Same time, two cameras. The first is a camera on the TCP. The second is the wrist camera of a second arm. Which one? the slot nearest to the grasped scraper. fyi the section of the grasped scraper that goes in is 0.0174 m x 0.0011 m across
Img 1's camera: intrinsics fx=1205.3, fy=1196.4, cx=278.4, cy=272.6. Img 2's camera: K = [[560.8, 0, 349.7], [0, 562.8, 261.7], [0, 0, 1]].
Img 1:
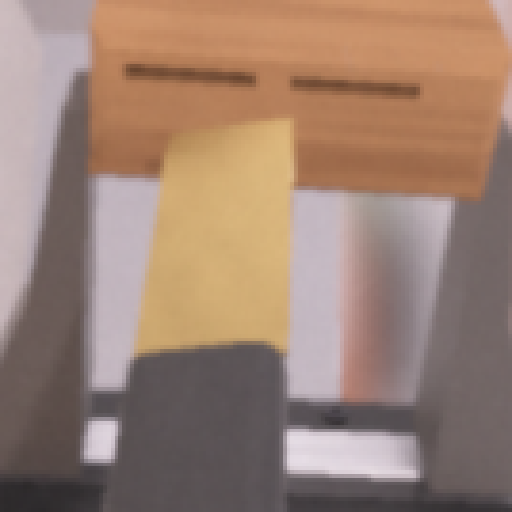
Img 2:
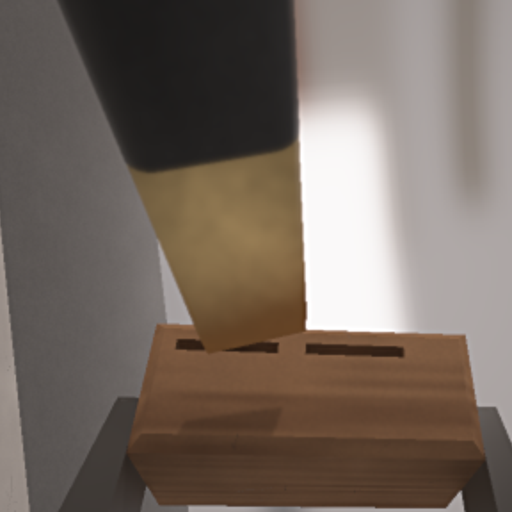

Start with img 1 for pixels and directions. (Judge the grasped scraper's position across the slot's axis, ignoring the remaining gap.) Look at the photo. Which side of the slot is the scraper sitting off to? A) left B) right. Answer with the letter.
B

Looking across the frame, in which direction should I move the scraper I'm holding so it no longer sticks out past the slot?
To the left.

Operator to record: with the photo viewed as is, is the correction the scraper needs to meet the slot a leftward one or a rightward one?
Leftward

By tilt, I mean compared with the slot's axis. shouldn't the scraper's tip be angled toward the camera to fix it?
no

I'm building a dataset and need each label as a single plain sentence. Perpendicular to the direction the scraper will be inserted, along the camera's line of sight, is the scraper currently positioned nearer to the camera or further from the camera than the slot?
It is positioned further from the camera.

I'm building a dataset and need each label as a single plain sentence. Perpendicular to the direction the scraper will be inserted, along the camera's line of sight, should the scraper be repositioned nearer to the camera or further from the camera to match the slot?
It should be repositioned nearer to the camera.

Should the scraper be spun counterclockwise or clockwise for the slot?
Clockwise

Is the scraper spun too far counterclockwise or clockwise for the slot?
Counterclockwise

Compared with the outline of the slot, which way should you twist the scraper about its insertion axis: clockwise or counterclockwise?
Twist it clockwise.

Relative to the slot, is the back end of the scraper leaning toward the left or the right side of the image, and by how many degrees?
Toward the left side, 3 degrees

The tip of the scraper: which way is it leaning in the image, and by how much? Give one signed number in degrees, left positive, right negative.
-3°
